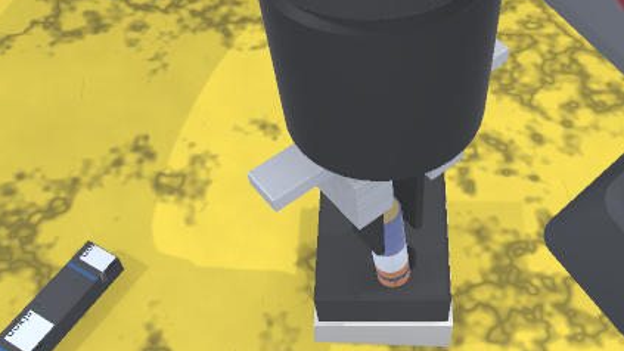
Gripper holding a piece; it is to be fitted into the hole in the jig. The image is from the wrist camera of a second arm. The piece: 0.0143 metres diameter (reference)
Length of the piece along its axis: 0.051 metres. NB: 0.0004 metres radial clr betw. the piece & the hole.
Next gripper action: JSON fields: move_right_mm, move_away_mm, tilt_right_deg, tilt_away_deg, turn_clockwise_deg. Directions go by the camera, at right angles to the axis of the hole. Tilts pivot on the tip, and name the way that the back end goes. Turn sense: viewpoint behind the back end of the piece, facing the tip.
{"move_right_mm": 3.3, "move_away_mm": 8.3, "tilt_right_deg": 5, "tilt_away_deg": 1, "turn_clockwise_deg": 0}
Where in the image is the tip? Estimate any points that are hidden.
[393, 273]
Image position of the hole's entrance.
[401, 257]
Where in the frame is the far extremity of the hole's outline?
[401, 243]
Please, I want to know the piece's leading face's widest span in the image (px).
33 px
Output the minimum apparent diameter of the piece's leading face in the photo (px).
28 px
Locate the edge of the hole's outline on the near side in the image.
[401, 272]
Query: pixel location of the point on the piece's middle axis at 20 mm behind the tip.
[389, 250]
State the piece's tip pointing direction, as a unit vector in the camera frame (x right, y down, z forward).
[0.16, 0.45, 0.88]
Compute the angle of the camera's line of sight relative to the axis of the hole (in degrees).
31 degrees
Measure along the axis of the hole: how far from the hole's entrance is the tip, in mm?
1 mm
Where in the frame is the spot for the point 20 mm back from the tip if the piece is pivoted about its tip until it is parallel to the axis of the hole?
[393, 249]
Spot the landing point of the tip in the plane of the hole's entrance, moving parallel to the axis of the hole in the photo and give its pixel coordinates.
[393, 273]
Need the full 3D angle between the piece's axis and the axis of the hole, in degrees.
5 degrees
